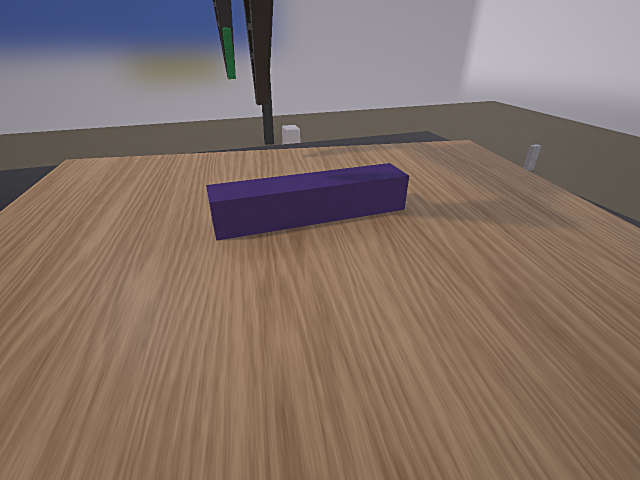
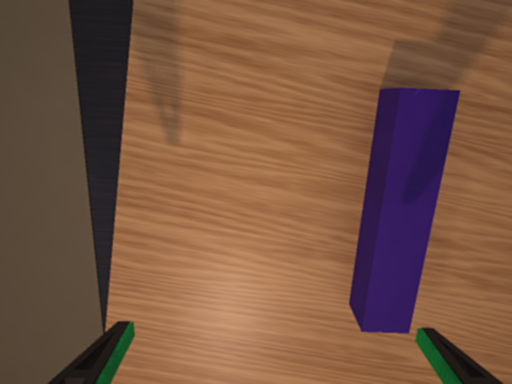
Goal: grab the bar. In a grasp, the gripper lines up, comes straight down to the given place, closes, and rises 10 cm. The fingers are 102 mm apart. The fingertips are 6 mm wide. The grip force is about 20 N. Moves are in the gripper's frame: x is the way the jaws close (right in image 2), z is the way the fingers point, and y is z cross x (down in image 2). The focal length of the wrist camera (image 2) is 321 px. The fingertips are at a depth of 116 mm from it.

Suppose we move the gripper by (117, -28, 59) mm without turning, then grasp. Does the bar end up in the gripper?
No

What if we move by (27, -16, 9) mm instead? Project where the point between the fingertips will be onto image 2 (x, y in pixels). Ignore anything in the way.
(348, 279)

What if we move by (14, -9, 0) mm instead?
(316, 311)

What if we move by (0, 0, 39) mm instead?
(270, 274)

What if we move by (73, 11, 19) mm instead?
(440, 323)

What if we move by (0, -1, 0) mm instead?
(276, 329)

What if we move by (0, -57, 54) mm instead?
(274, 151)
